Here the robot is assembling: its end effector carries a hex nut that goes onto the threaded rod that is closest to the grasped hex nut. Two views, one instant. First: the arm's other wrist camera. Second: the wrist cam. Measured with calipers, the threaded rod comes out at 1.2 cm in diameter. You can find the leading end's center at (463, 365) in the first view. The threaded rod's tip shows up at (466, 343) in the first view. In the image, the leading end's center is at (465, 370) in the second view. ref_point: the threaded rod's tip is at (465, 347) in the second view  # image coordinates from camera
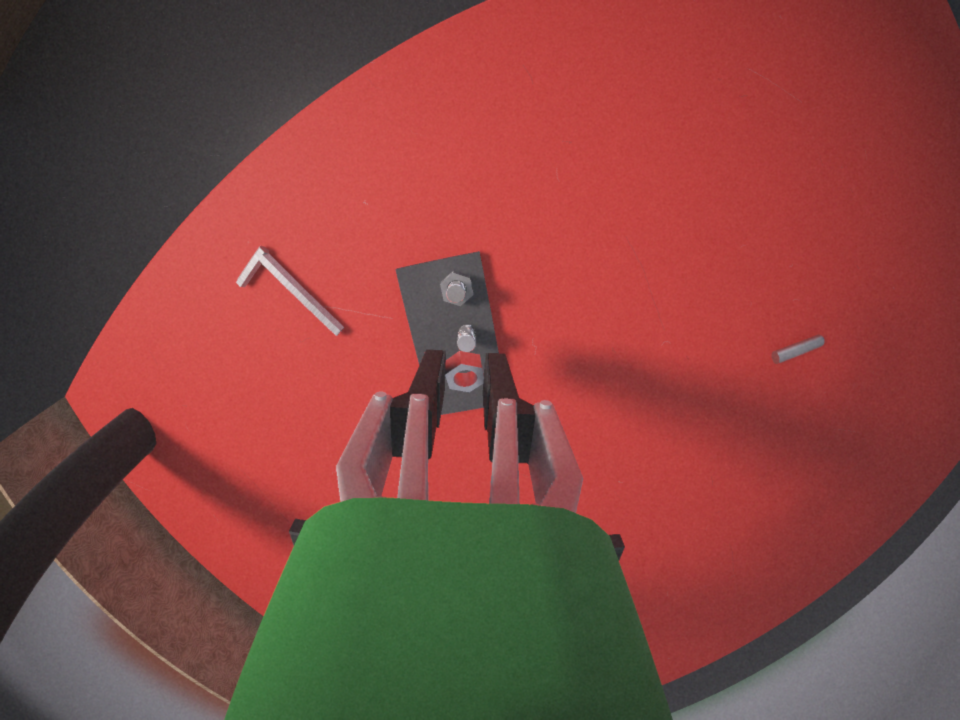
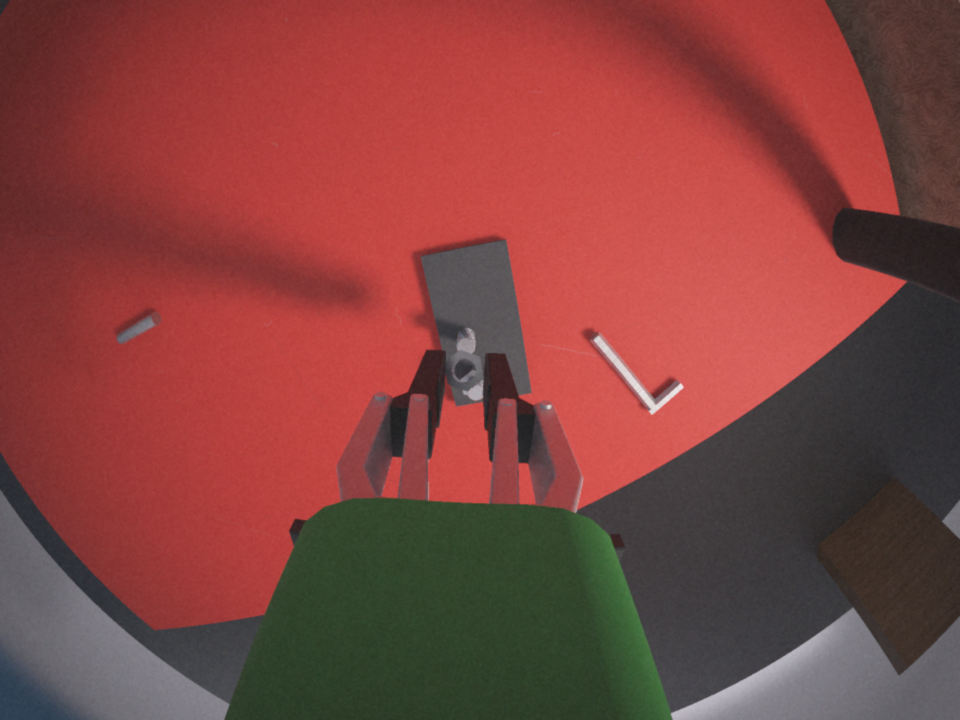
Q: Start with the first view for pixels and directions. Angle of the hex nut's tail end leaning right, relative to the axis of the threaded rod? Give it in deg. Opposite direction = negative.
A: 6

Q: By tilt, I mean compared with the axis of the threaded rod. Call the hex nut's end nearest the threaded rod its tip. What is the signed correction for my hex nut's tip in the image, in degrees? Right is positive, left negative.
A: 6°

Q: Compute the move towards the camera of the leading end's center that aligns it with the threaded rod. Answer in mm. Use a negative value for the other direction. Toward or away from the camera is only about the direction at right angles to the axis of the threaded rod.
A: -0.5

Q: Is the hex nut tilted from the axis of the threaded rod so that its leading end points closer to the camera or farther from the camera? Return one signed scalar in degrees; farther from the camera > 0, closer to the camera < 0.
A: -22

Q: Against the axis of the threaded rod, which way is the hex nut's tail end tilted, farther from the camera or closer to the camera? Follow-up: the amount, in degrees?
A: 22 deg farther
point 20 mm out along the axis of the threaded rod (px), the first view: (465, 355)
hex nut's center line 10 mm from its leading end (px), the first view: (465, 378)
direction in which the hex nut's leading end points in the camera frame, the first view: [-0.11, -0.68, 0.73]
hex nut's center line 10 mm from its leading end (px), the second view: (463, 370)
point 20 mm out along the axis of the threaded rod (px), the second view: (465, 358)
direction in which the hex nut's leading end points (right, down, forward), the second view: [0.06, 0.03, 1.00]
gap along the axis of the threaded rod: 36.3 mm
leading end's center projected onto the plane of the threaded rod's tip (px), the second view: (466, 347)
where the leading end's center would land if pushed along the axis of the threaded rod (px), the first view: (465, 343)
